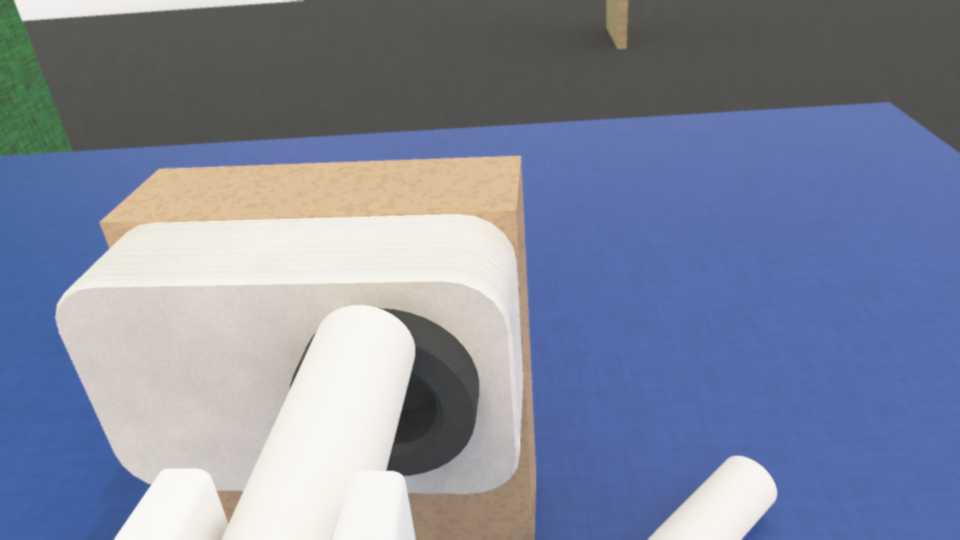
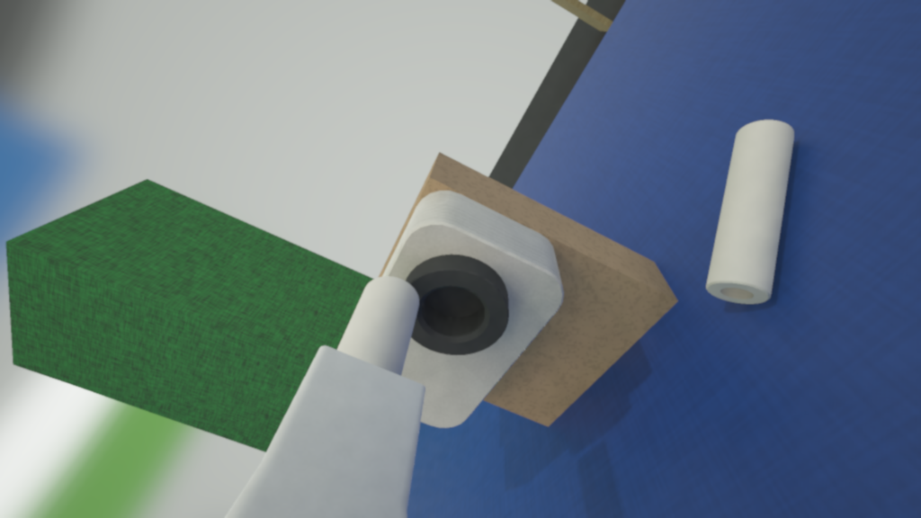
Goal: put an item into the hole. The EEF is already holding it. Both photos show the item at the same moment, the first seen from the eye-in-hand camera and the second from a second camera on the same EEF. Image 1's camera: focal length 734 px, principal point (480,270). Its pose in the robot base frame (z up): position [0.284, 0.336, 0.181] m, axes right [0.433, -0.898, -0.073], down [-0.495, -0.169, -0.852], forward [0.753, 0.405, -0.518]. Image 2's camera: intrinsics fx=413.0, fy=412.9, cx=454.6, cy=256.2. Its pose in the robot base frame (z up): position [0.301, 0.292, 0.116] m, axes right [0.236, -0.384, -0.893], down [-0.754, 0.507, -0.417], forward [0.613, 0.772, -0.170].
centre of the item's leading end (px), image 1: (365,346)
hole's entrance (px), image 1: (381,411)
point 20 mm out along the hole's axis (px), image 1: (358,491)
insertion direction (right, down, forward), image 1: [0.08, -0.52, 0.85]
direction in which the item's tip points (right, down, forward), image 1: [0.08, -0.52, 0.85]
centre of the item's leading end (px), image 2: (391,299)
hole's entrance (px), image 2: (452,315)
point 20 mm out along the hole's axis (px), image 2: (446,360)
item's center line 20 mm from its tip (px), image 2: (375,346)
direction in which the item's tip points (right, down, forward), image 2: [0.08, -0.52, 0.85]
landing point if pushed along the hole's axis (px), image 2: (396,286)
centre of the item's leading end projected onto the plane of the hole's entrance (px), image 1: (373,323)
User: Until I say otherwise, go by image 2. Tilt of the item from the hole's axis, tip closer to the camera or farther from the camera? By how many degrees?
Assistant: 0 degrees
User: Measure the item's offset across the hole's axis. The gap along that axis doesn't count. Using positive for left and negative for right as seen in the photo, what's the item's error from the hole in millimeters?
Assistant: +20.0 mm
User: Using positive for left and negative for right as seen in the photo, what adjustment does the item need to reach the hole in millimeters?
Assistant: -20.0 mm
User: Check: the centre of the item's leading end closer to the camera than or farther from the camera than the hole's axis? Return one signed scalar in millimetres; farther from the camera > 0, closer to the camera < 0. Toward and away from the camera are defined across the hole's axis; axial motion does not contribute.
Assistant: -6.5
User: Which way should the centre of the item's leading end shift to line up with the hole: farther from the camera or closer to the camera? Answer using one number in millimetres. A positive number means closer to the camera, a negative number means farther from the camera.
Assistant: -6.5
